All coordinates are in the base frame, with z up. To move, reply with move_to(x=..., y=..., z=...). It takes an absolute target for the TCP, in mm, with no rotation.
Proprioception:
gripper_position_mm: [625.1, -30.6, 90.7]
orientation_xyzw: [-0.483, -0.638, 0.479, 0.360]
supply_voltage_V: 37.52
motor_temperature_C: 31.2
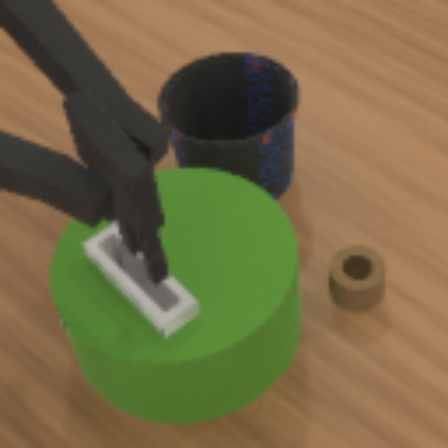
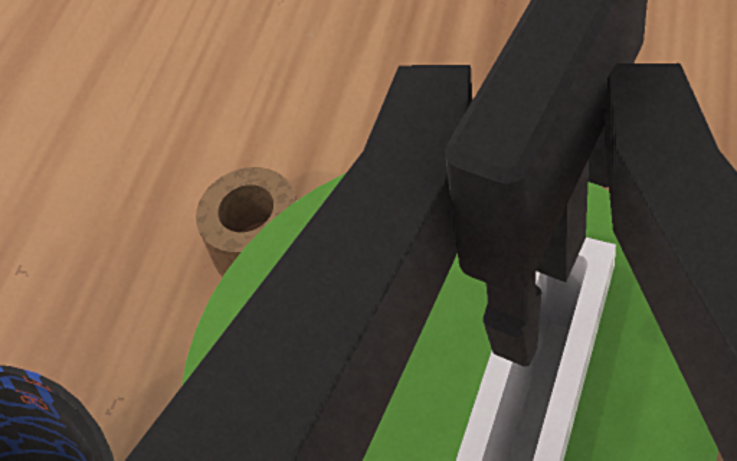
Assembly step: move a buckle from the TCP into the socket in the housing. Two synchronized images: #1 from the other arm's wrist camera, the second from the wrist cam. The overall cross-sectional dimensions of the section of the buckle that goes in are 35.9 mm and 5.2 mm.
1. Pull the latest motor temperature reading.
31.2 C
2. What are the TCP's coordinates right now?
[625.1, -30.6, 90.7]
